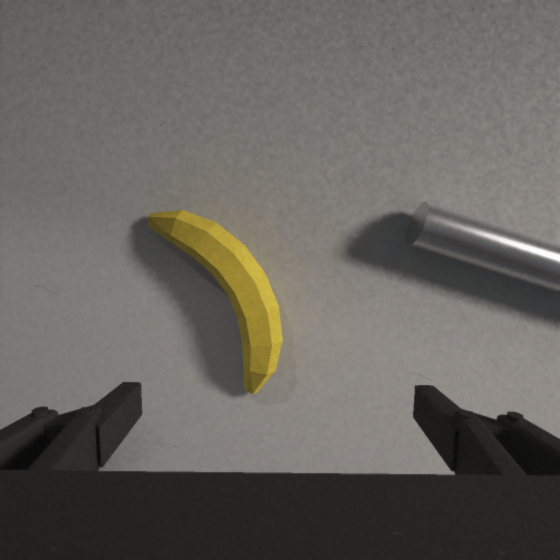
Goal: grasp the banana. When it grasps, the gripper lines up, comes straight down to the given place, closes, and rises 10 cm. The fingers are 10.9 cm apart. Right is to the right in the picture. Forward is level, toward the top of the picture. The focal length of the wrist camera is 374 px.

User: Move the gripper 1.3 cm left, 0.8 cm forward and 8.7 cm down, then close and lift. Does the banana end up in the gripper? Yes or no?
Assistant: Yes

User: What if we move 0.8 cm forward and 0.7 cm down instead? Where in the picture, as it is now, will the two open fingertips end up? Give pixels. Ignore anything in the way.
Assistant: [147, 373] and [408, 376]

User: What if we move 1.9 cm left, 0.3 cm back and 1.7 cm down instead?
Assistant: [112, 388] and [356, 391]

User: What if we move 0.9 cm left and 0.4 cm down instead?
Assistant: [123, 393] and [388, 396]

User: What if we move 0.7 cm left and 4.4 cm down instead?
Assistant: [158, 360] and [369, 363]

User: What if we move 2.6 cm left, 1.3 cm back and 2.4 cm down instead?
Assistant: [107, 401] and [339, 403]

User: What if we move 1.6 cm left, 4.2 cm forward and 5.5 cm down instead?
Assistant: [144, 277] and [350, 280]

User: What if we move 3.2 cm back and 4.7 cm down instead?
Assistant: [176, 414] and [379, 417]
